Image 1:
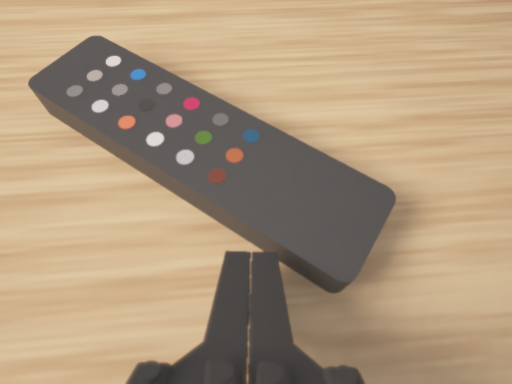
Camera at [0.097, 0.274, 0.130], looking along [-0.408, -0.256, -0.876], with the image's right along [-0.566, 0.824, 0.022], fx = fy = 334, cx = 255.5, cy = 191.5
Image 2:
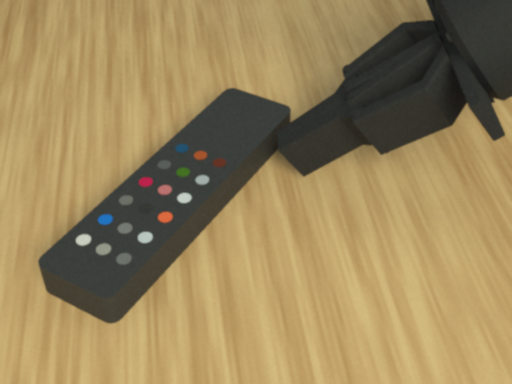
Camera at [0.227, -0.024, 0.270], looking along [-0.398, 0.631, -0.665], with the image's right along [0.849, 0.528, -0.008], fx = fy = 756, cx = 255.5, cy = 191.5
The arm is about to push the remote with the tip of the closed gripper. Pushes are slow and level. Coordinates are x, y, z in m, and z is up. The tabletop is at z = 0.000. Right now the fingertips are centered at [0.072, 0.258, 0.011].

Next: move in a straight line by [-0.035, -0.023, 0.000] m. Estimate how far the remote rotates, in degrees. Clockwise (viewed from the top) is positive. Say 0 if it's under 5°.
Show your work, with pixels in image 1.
The push goes from [250, 279] to [252, 178].
In image 1, it goes mostly up.
The center of mass is at [198, 146].
The push's line passes right of the center of mass.
Pushing up, right of the center of mass, turns it counterclockwise.
Answer: -18
